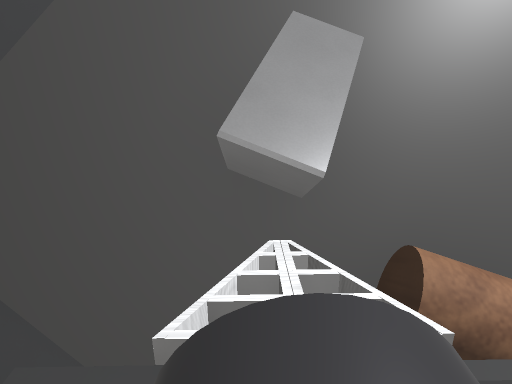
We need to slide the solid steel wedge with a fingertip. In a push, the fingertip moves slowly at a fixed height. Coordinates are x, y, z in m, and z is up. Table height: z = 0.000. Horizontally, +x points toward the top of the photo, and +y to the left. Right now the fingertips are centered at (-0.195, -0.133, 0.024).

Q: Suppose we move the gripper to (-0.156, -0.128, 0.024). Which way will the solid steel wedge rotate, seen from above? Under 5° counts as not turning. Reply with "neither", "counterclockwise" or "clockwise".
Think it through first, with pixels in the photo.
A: The push goes from (279, 246) to (267, 142).
In the photo, it goes mostly up.
The center of mass is at (291, 112). Projected to the push's height, it's at (293, 106).
The push's line passes left of the center of mass.
Pushing up, left of the center of mass, turns it clockwise.
Answer: clockwise
